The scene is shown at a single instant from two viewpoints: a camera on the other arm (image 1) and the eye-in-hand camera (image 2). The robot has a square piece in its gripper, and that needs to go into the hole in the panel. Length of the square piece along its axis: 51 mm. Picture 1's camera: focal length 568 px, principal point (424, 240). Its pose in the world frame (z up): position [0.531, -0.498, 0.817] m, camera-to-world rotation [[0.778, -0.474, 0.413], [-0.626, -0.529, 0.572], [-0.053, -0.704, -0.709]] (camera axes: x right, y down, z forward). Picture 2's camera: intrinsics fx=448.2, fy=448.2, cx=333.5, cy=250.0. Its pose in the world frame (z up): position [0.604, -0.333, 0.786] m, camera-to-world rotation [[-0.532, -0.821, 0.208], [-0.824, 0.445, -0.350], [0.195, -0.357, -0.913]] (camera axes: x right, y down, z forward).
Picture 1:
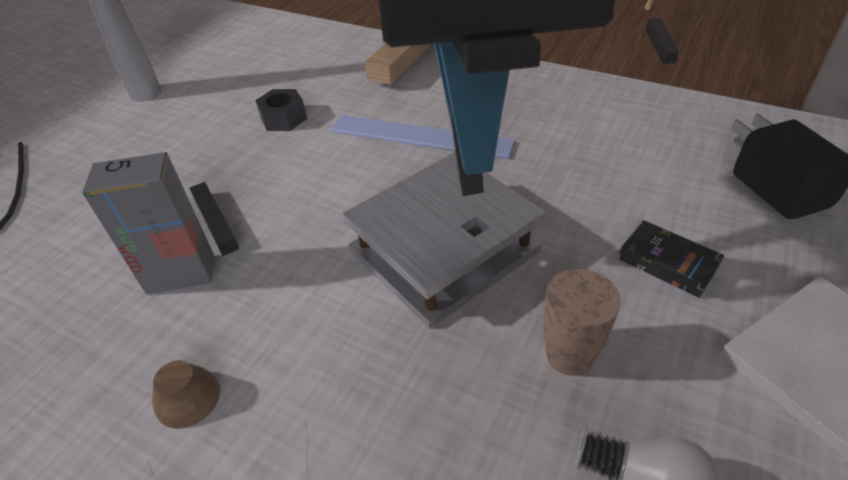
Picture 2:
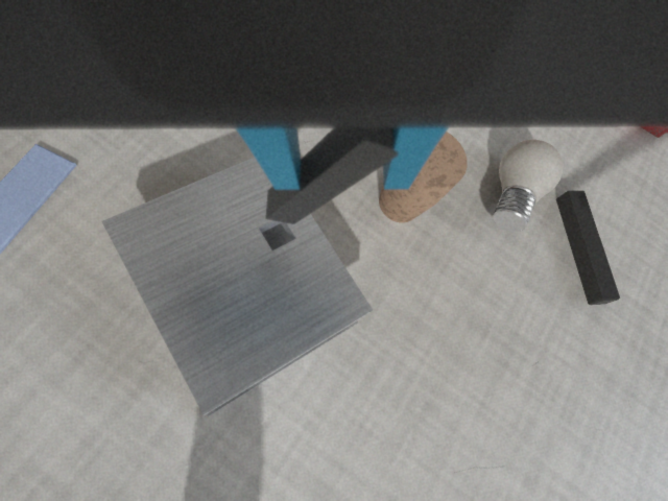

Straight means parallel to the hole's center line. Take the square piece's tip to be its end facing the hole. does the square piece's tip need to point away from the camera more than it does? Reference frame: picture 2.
no
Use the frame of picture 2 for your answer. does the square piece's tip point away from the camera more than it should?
yes
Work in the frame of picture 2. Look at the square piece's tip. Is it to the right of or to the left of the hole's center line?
Left
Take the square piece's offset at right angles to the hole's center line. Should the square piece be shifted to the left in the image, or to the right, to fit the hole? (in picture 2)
It should be shifted to the right.
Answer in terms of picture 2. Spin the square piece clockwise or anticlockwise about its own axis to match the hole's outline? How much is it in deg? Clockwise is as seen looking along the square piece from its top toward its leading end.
32 degrees anticlockwise
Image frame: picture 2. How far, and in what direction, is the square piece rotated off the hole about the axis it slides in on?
32 degrees clockwise
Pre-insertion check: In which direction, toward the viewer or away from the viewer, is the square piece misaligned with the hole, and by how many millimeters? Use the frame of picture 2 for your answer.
Toward the viewer, 1.6 mm
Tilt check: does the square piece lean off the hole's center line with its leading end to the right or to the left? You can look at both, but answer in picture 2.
Left
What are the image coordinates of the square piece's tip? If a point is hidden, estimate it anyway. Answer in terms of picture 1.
(471, 186)
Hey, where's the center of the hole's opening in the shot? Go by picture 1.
(474, 226)
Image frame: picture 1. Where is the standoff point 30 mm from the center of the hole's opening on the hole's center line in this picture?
(475, 170)
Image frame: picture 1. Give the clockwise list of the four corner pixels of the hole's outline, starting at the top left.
(459, 226), (475, 216), (490, 227), (474, 237)
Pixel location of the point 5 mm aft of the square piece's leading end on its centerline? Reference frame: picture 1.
(470, 179)
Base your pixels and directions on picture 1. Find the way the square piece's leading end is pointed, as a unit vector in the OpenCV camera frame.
[0.13, 0.45, 0.88]
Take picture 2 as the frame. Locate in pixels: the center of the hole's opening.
(277, 233)
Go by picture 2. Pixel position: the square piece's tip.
(280, 208)
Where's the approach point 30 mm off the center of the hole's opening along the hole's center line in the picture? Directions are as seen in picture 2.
(286, 189)
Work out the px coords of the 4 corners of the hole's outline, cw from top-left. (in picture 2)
(258, 228), (282, 216), (296, 238), (272, 250)
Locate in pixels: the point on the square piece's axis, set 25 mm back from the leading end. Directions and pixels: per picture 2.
(319, 176)
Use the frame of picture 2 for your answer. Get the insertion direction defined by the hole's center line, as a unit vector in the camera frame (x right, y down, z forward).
[-0.19, 0.36, 0.91]
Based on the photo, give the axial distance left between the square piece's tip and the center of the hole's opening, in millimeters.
21.5
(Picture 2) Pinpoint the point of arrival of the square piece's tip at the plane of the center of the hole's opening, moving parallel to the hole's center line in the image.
(274, 237)
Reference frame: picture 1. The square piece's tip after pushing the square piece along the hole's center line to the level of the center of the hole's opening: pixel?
(471, 225)
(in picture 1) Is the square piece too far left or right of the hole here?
left
